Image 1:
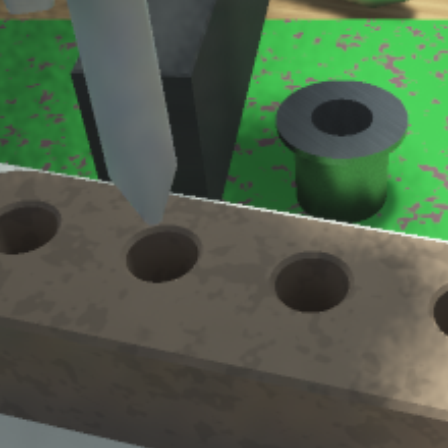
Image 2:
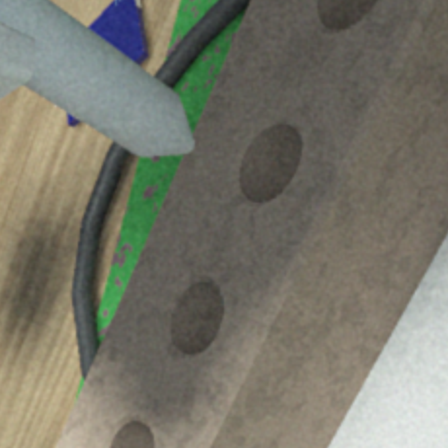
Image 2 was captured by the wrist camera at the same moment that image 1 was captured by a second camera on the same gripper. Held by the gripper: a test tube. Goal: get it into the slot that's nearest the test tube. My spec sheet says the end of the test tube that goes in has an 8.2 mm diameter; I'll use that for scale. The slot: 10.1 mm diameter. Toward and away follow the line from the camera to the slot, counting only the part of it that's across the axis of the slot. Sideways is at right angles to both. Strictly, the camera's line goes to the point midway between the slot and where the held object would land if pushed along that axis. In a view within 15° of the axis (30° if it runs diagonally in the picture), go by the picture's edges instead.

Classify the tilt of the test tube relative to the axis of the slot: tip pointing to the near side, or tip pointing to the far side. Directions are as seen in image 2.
Far side

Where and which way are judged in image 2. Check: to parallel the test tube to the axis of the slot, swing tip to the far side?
No

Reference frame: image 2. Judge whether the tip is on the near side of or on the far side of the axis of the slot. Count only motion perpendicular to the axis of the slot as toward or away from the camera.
Far side

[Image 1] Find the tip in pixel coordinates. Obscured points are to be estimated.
(153, 220)

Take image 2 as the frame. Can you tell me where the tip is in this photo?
(187, 145)

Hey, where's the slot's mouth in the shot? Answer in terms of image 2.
(265, 161)

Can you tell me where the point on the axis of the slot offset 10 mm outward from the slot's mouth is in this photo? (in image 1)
(150, 198)

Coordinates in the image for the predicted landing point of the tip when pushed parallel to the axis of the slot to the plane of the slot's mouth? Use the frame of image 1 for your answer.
(165, 273)

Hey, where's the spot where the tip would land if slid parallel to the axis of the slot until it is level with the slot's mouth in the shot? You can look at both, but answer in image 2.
(240, 170)

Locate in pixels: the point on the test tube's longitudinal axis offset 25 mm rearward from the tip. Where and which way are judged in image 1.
(112, 27)

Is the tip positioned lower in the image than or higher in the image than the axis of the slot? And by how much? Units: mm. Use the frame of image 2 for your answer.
Lower, 2.2 mm

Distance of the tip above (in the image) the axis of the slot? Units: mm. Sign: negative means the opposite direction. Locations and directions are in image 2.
-2.2

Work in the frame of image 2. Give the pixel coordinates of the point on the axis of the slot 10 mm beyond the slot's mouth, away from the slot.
(211, 135)

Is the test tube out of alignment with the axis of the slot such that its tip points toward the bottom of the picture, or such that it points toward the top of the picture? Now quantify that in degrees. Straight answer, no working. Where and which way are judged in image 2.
Down, 6°

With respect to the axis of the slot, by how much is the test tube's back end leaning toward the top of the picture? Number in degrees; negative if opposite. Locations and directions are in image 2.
6

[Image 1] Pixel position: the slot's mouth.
(161, 252)
